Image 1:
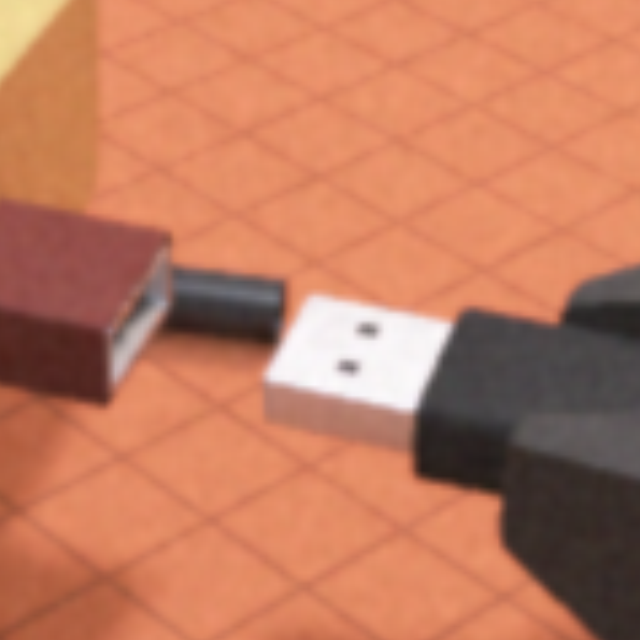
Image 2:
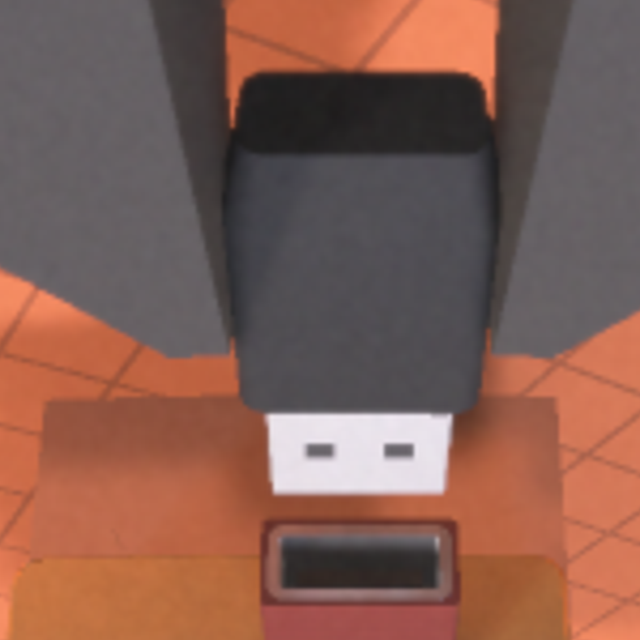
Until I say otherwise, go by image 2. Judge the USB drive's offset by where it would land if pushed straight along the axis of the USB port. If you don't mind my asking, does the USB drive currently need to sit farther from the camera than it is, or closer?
closer

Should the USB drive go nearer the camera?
Yes
